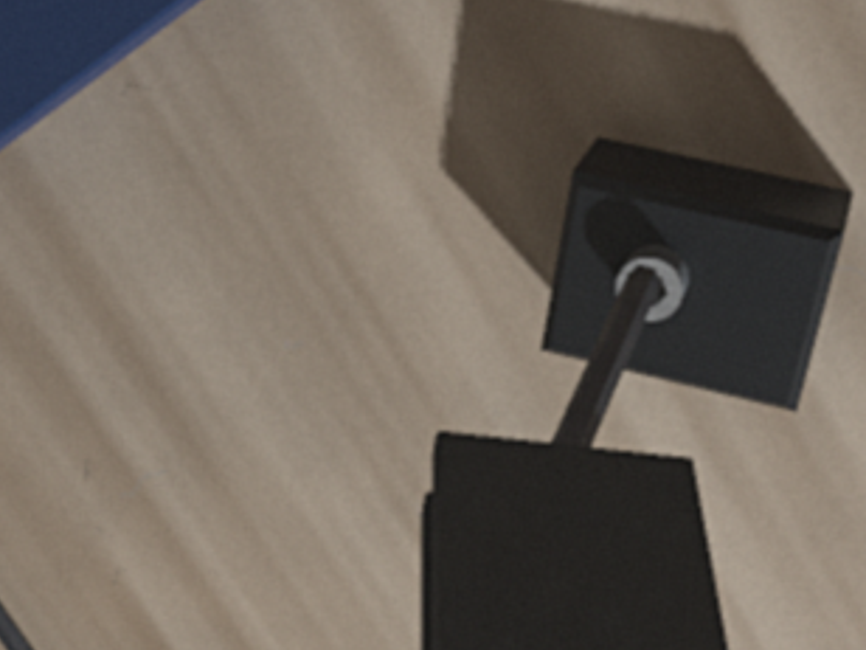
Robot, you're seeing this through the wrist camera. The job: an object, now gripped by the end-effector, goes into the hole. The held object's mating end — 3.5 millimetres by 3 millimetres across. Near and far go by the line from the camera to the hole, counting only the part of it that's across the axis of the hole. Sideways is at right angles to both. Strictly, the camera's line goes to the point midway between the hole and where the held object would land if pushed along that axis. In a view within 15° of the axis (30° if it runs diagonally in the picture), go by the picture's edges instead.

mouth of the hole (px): (648, 289)
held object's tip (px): (644, 277)
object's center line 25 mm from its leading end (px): (582, 417)
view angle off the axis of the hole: 22°
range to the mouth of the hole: 17.9 cm
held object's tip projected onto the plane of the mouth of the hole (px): (655, 257)
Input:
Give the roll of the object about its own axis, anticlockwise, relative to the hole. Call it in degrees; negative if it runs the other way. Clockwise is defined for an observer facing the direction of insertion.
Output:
-4
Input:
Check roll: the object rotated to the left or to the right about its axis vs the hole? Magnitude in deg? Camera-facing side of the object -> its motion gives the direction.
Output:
right, 4°
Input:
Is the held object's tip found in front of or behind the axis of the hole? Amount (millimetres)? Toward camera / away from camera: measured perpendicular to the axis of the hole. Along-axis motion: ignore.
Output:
in front, 3.5 mm
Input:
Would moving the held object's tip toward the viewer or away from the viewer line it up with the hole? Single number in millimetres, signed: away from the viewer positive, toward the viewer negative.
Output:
3.5
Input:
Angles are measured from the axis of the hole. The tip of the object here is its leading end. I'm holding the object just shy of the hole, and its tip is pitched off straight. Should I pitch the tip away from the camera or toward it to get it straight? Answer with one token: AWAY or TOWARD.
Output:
AWAY
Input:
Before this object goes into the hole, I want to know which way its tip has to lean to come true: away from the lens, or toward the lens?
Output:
Away from the lens
